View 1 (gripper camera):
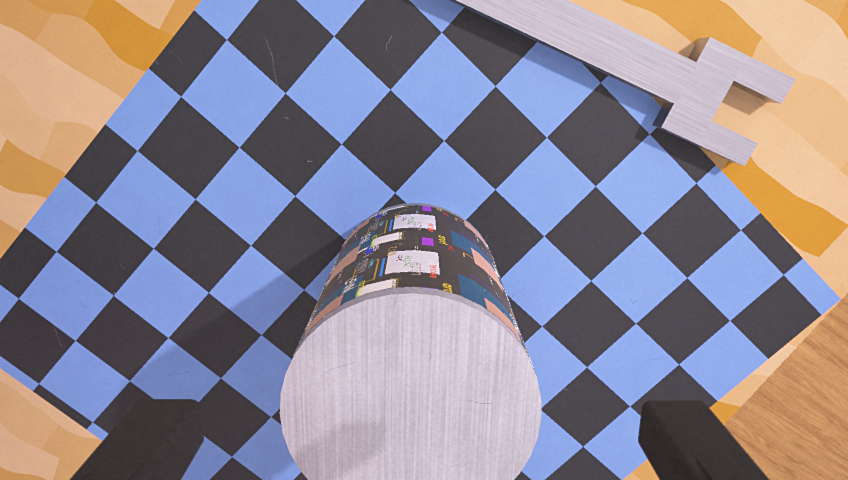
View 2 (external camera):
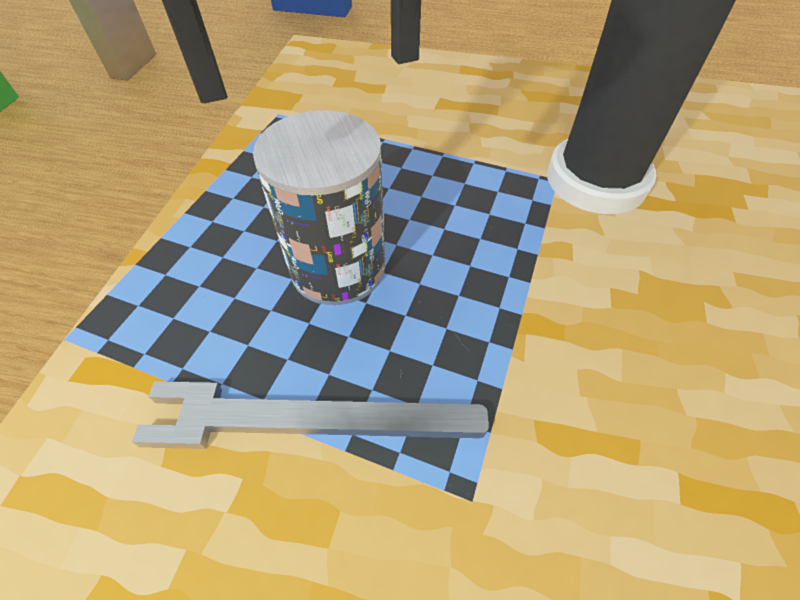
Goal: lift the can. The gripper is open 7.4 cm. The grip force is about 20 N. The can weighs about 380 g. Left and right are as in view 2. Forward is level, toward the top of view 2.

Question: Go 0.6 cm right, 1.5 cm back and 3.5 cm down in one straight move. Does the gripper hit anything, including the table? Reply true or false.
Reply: false
